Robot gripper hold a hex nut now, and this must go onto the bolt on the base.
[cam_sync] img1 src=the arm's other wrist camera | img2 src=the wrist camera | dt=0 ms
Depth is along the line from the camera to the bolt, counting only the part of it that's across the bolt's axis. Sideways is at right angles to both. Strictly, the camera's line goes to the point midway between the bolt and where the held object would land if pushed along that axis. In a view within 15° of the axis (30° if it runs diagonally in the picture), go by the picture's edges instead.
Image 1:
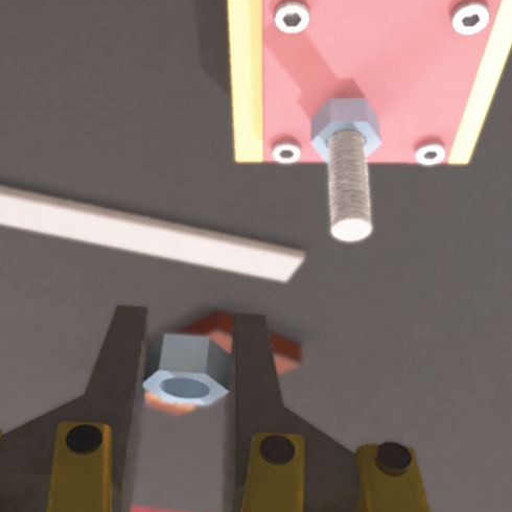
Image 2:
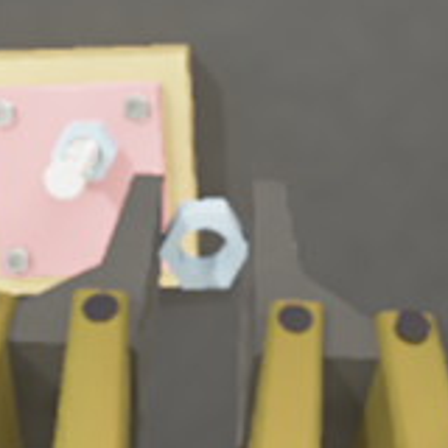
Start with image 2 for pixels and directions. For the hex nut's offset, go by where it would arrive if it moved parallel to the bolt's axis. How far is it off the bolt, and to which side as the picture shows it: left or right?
27.8 mm to the right

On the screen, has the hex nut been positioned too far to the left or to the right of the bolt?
It has been positioned too far to the right.

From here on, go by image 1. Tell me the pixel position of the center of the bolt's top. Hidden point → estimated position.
(351, 230)

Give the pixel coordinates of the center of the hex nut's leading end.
(189, 351)

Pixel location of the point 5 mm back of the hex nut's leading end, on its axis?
(186, 378)

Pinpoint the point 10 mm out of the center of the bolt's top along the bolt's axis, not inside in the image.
(354, 275)

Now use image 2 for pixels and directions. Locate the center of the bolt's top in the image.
(64, 180)

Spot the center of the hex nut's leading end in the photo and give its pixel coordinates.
(203, 235)

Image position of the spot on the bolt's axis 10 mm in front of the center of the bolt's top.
(53, 195)

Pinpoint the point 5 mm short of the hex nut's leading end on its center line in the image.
(204, 247)

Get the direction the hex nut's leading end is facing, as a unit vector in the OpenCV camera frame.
[-0.11, -0.24, 0.96]

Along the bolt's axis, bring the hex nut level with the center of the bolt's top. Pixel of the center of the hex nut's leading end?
(207, 188)

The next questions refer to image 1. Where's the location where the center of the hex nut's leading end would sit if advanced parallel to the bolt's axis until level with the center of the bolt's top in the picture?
(199, 219)
